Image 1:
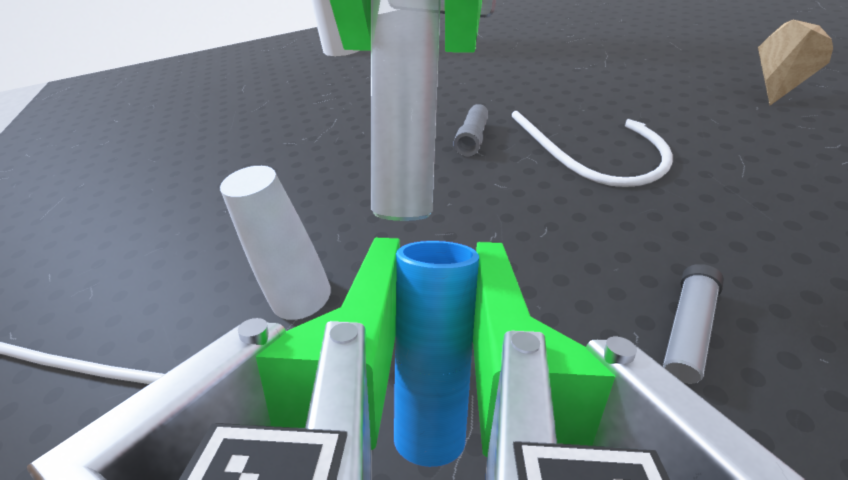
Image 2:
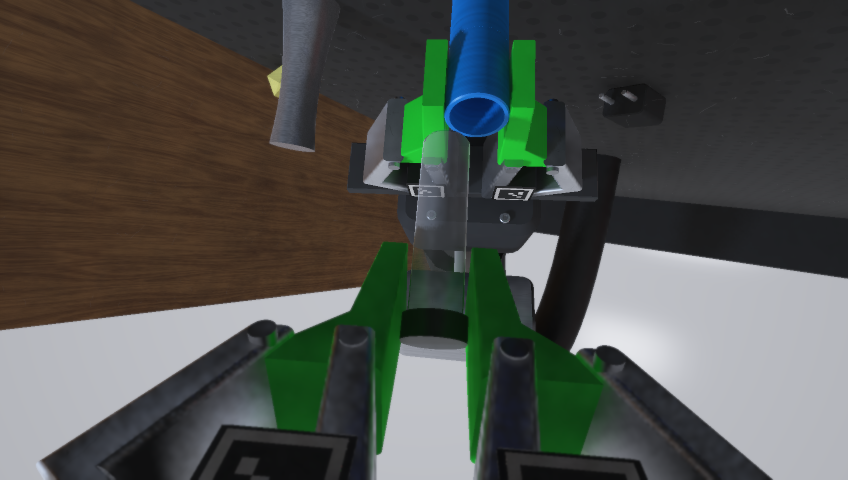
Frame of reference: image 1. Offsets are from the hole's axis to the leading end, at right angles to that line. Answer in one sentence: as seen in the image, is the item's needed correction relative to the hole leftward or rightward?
Its needed correction is rightward.
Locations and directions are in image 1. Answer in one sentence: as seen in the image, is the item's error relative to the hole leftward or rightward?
Its error is leftward.
